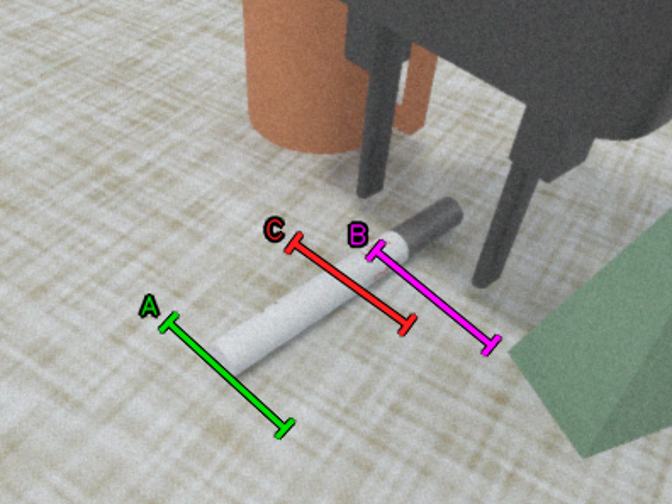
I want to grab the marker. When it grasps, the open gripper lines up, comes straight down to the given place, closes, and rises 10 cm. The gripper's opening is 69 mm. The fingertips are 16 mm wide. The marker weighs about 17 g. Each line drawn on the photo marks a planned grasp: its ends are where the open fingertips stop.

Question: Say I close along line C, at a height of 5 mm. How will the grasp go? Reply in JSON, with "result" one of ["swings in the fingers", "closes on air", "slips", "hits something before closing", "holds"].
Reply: {"result": "holds"}
